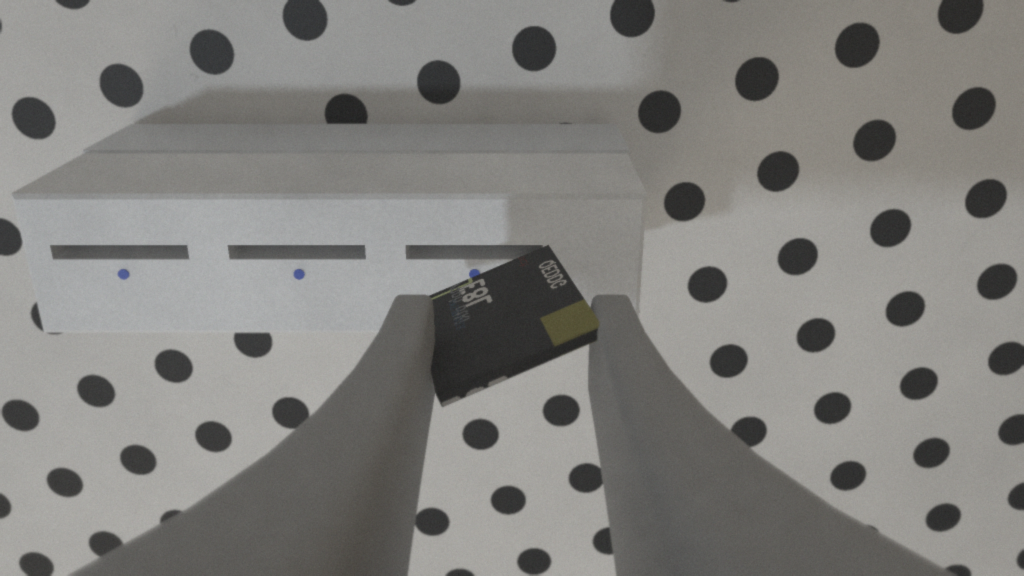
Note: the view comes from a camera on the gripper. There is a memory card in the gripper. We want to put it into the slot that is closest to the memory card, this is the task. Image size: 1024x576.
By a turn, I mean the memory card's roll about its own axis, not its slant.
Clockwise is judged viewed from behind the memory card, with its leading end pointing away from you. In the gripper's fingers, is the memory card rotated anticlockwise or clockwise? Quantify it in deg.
Anticlockwise, 21 deg

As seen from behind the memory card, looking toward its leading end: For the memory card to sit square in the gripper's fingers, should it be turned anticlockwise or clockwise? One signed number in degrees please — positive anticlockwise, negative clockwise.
-21

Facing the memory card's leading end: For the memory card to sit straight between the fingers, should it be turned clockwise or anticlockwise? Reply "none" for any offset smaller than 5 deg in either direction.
Anticlockwise
